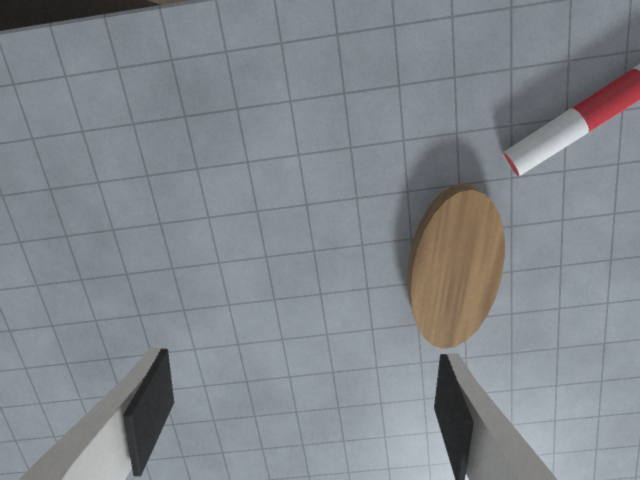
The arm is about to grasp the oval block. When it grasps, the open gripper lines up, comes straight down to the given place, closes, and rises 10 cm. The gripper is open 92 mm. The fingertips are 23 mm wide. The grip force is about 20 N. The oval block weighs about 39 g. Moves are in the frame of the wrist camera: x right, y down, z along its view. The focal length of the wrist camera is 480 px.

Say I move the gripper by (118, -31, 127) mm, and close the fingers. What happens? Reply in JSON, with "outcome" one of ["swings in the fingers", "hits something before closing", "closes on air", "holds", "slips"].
{"outcome": "hits something before closing"}

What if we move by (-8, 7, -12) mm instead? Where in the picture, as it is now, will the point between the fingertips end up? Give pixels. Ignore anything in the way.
(278, 412)

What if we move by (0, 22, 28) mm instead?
(305, 413)
